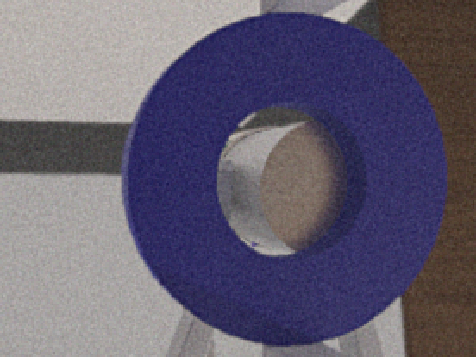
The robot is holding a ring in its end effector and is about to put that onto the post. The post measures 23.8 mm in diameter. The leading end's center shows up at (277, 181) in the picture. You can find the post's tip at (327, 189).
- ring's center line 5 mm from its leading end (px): (287, 181)
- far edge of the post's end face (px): (393, 189)
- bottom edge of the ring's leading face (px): (276, 336)
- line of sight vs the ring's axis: 17°
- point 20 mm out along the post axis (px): (376, 190)
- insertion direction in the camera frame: [-0.20, -0.06, 0.98]
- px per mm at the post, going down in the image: 5.9
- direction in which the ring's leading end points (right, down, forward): [-0.20, -0.06, 0.98]
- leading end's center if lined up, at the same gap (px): (328, 189)
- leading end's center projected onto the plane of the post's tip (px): (277, 181)
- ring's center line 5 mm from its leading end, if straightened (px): (287, 181)
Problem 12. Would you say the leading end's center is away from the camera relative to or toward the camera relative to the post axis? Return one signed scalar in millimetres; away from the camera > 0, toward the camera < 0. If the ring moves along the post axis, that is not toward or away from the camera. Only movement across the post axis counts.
-8.8
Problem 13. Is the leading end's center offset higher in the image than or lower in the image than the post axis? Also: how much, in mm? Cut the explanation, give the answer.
1.3 mm higher
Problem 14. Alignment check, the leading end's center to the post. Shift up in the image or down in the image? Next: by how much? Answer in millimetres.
1.3 mm down
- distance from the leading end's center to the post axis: 8.9 mm
